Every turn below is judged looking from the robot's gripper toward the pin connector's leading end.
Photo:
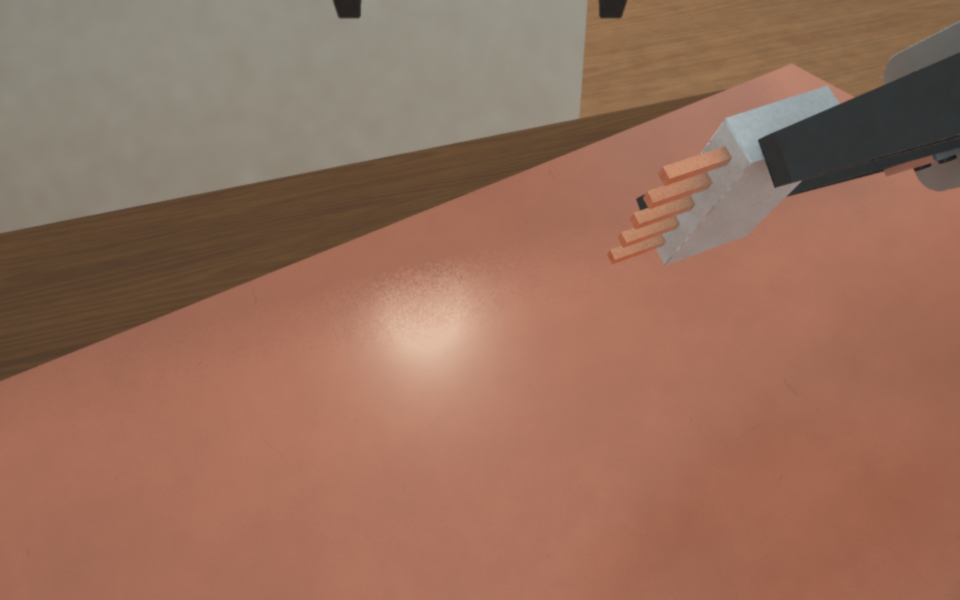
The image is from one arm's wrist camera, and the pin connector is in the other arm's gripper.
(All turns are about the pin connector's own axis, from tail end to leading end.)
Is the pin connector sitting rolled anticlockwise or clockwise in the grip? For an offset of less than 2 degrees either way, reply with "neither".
Clockwise
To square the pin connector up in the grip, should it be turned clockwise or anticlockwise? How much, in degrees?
18 degrees anticlockwise
